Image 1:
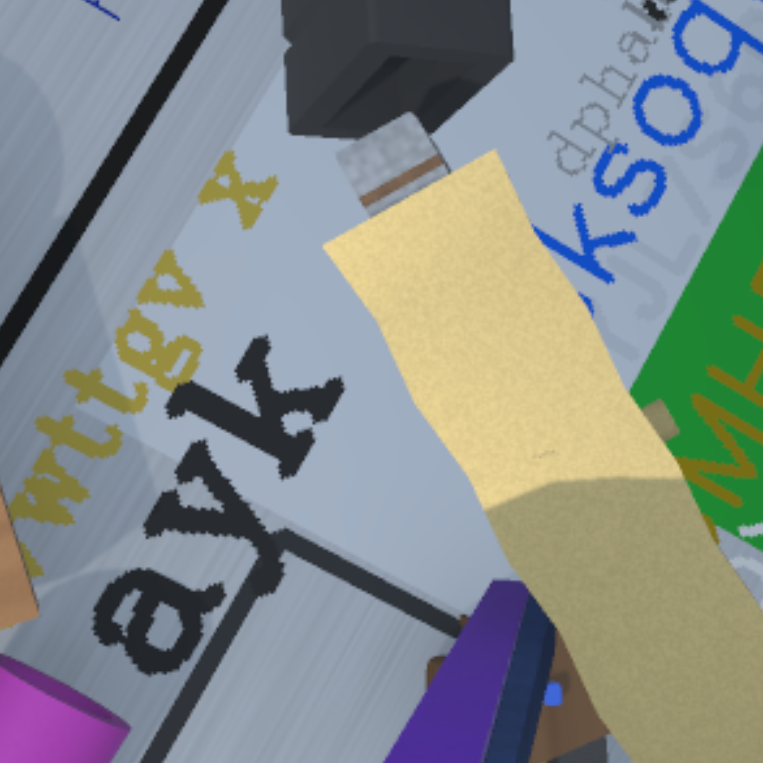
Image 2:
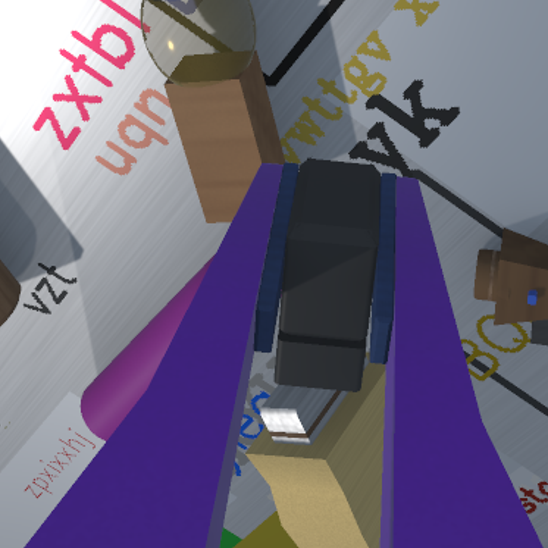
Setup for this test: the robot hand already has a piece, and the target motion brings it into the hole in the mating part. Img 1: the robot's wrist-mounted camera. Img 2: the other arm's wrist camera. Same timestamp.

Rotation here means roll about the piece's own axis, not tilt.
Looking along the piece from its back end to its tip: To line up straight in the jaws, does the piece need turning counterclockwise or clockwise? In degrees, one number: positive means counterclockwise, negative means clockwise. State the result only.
5

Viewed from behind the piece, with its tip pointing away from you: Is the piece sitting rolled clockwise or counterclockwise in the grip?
Clockwise
